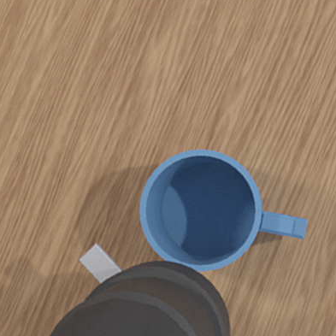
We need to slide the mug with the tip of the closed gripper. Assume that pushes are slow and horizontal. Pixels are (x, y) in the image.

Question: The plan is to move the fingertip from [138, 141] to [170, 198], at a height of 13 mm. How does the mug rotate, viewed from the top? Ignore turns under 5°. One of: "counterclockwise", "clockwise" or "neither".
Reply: counterclockwise
